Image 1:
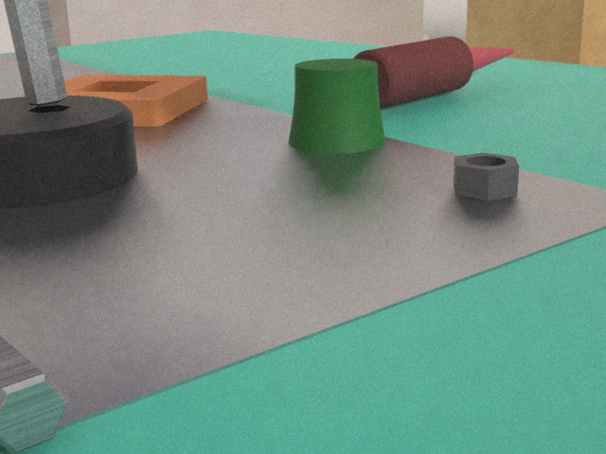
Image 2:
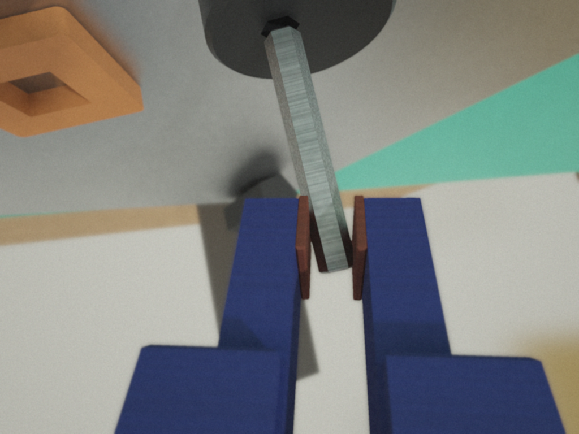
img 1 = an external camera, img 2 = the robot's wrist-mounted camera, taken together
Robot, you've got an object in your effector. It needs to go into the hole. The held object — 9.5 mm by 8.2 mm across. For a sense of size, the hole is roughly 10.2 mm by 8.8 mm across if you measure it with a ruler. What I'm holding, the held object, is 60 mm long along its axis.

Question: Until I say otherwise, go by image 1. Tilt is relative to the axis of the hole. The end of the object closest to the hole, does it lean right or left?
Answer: It leans right.
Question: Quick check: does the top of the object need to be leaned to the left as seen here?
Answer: No.
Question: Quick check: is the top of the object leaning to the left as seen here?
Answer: Yes.
